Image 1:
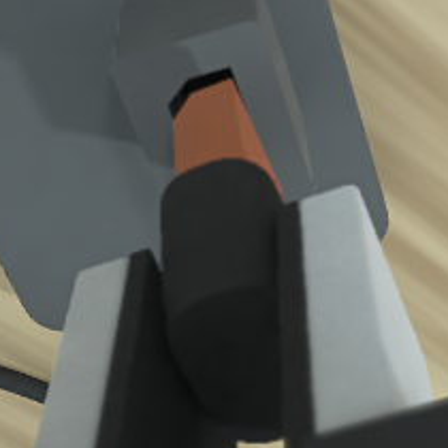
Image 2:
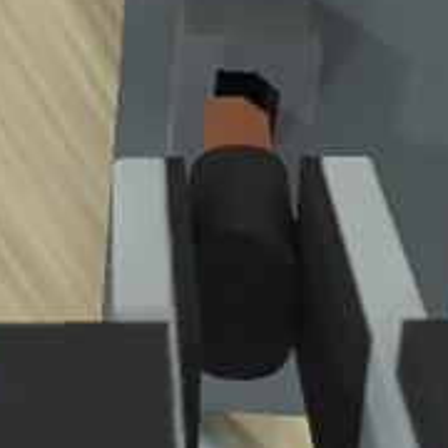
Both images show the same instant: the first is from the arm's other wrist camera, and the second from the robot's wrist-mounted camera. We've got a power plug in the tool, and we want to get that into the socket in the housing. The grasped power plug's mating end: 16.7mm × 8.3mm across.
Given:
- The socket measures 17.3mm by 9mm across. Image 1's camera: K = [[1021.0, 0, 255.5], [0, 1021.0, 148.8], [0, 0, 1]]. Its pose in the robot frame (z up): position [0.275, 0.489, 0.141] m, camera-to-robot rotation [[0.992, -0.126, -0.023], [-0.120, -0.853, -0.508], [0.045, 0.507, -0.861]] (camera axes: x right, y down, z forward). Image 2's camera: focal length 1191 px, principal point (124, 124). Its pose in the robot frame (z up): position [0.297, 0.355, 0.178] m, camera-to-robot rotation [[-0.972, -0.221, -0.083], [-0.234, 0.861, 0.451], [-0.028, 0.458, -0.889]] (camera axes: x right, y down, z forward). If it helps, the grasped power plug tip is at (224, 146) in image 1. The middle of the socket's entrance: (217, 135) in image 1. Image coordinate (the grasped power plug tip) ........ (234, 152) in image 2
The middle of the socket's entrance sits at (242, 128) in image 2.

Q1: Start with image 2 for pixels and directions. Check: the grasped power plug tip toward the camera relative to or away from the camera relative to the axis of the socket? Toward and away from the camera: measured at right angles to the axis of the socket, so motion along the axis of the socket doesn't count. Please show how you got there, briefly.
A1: Image 2: tip at (234, 152), socket at (242, 128)
Image 1: tip at (224, 146), socket at (217, 135)
Let g be the gap along the axis, d the offset away from image 2's camera, and s the offset to the right in image 2
s ≈ -1.4 mm
In image 2 it looks 3.2 mm out along the axis: 0.46 g + 0.89 d + 0.01 s = 3.2
In image 1 it looks 1.3 mm out along the axis: 0.5 g - 0.76 d + 0.42 s = 1.3
Solving: g = 5.2 mm, d = 0.9 mm
So: away
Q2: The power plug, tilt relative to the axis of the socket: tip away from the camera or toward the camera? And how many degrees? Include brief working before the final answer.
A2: Tip at (234, 152)
30 mm back along its center line: (239, 269)
If it were straight, that would be at (249, 279)
The difference has a component of 10.7 px toward the camera
At about 7.35 px/mm, that's 10.7 / 7.35 = 1.5 mm
Its rear end leans asin(1.5 / 30) = 3° that way, so its tip points away from the camera
So: 3° away
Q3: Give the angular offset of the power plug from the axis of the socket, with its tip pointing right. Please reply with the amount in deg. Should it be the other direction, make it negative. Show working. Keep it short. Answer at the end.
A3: Tip at (234, 152)
30 mm back along its center line: (239, 269)
If it were straight, that would be at (249, 279)
The difference has a component of 8.8 px left
At about 8.88 px/mm, that's 8.8 / 8.88 = 1.0 mm
Its rear end leans asin(1.0 / 30) = 2° that way, so its tip points right
So: 2
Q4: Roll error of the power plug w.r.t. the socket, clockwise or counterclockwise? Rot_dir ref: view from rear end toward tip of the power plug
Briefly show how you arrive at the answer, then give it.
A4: Across its tip, its midline runs from (204, 152) to (265, 153)
Matched to the socket, that would run from (204, 150) to (265, 155)
So it's rolled about 4° counterclockwise
So: counterclockwise
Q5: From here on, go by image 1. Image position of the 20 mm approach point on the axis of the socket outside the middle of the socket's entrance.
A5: (219, 227)
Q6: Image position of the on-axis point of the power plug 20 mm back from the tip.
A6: (238, 248)
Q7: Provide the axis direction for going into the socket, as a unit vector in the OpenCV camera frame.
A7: [-0.04, -0.51, 0.86]
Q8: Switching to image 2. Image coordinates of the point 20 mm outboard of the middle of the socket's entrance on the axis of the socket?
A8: (252, 202)
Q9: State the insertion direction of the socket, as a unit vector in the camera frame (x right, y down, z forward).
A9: [0.03, -0.46, 0.89]
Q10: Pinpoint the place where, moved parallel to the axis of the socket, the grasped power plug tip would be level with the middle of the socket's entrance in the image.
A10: (232, 135)
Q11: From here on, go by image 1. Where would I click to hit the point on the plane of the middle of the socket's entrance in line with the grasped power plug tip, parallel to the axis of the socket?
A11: (223, 125)
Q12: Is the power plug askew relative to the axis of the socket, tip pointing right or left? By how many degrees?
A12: 3° left
